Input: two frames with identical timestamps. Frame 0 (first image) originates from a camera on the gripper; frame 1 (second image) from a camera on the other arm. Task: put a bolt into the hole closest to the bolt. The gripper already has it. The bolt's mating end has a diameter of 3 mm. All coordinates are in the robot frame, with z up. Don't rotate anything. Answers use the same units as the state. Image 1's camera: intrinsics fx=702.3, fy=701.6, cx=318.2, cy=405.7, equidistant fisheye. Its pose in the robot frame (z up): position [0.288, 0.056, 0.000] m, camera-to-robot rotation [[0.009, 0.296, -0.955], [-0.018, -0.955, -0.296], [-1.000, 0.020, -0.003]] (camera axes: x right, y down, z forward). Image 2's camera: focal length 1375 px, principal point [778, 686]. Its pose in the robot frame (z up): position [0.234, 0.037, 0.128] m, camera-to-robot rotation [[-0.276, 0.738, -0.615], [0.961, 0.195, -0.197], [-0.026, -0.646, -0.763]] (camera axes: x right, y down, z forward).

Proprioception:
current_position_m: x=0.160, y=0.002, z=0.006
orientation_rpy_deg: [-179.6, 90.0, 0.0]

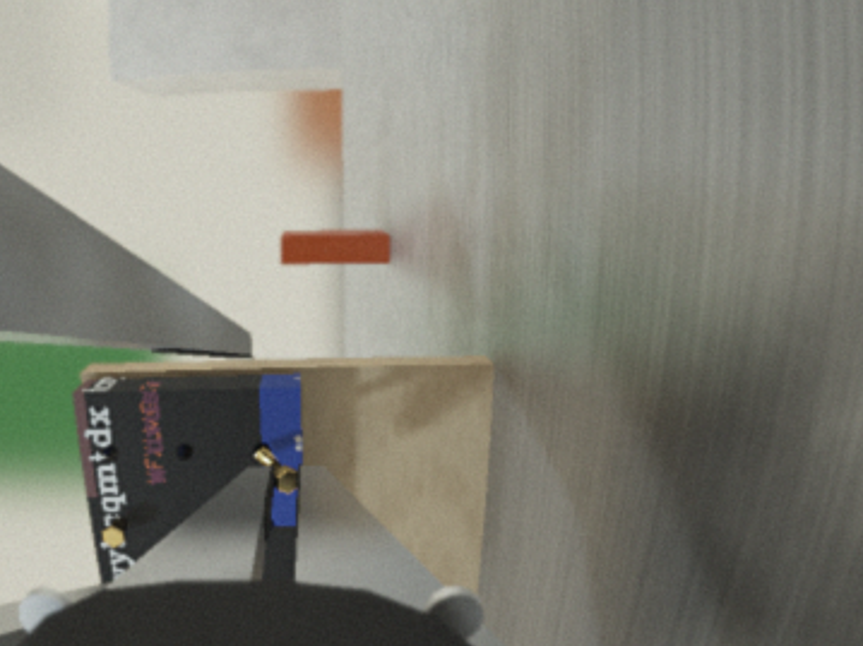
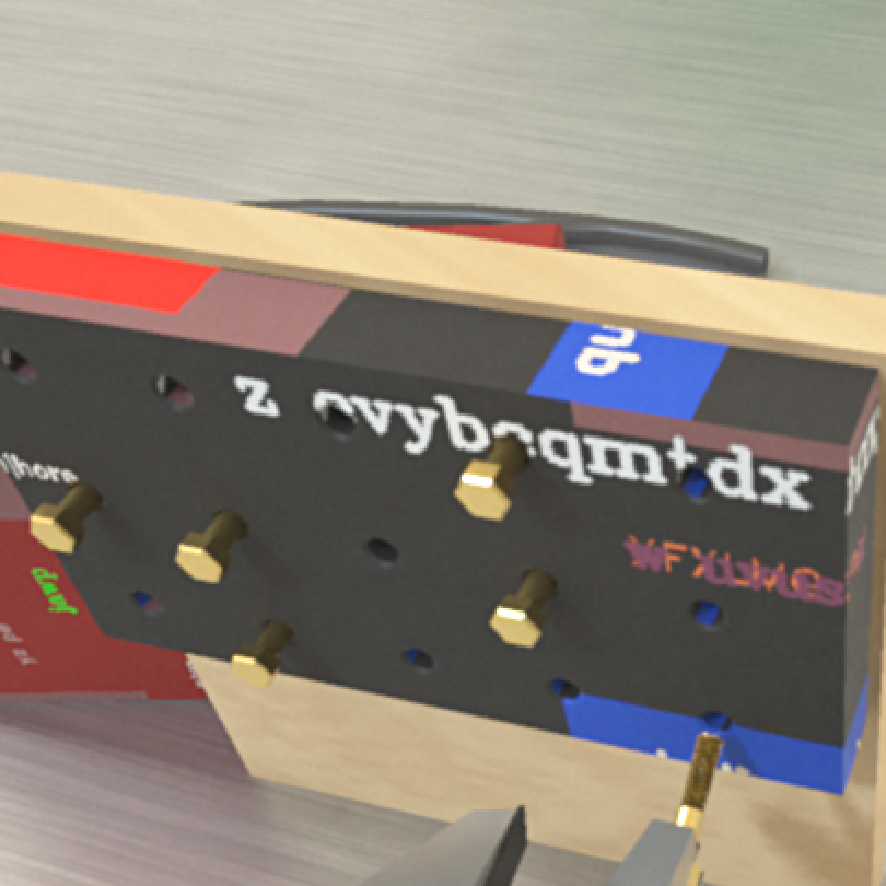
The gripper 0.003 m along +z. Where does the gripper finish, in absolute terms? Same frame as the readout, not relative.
x=0.160, y=0.002, z=0.009

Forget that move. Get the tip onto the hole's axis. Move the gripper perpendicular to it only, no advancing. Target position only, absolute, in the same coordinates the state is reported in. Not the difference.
x=0.160, y=0.002, z=0.006
